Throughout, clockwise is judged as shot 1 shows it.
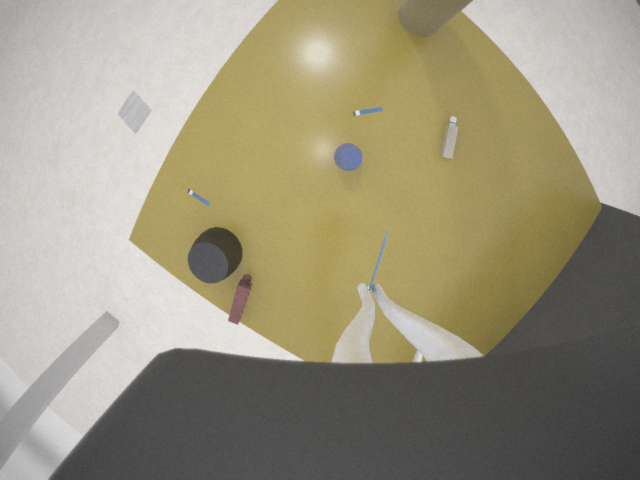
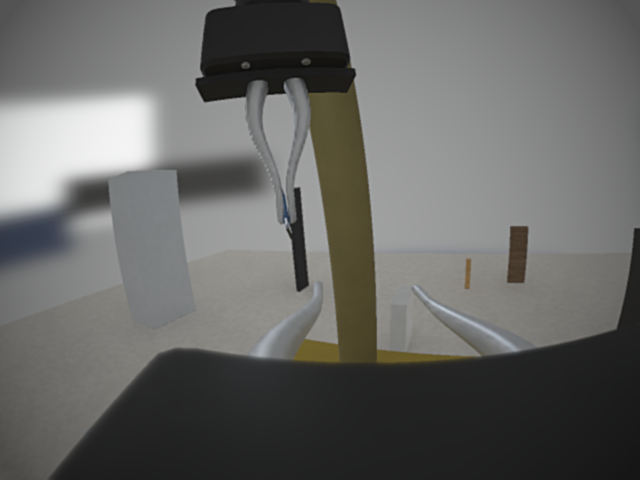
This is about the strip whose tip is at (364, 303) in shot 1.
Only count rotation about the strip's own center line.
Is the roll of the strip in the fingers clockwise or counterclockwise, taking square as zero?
clockwise
